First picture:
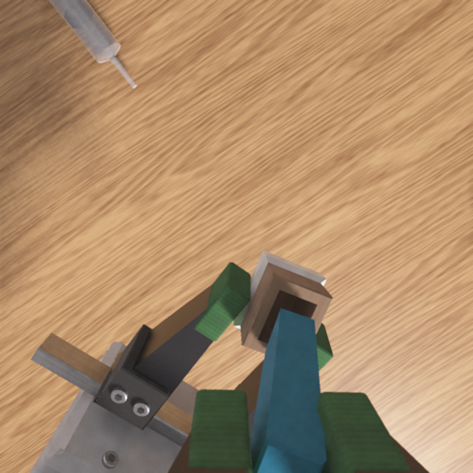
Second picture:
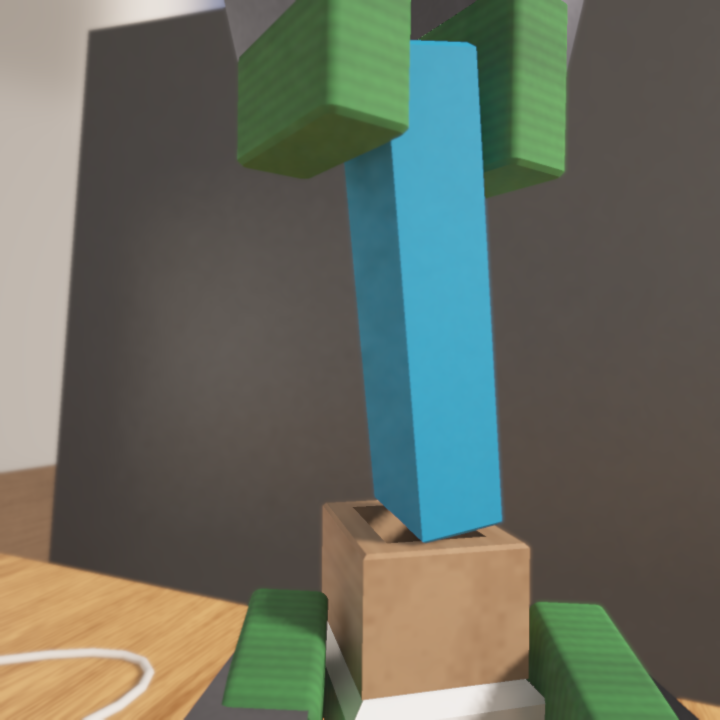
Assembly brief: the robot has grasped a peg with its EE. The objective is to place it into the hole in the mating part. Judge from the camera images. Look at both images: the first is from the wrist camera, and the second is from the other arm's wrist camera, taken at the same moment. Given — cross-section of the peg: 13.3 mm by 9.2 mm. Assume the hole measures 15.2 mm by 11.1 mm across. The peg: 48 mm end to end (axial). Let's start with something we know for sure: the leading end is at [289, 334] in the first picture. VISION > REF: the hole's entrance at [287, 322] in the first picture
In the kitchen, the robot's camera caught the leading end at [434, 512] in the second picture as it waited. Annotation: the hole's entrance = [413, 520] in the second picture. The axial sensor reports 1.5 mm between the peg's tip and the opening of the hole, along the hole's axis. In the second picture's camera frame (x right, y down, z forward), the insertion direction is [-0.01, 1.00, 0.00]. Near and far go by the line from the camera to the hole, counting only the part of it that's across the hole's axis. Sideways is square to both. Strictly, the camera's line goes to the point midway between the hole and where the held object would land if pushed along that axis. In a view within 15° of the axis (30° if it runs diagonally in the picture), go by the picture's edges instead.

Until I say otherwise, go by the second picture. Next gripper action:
Swing the peg's tail end 5 degrees to the right and 10 degrees further from the camera, pivoting on its leading end. Roll it 6 degrees clockwise, as seen from its tail end. Move the peg 0.23 cm to the left and 0.18 cm further from the camera. Then slide it straight in.
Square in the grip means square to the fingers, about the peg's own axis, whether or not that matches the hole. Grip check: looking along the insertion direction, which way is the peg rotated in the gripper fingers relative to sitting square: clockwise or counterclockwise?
Clockwise
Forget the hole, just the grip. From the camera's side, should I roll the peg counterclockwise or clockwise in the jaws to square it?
counterclockwise
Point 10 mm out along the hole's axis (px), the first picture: [293, 338]
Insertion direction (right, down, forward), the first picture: [-0.02, -0.17, 0.99]
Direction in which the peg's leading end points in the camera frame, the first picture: [0.16, -0.23, 0.96]
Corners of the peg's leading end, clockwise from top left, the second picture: [380, 501], [440, 487], [494, 525], [425, 543]
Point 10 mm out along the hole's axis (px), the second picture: [414, 434]
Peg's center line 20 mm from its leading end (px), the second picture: [421, 337]
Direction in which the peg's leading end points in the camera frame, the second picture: [0.09, 0.98, 0.16]
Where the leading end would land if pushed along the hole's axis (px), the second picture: [433, 525]
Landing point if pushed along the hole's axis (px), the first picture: [288, 332]
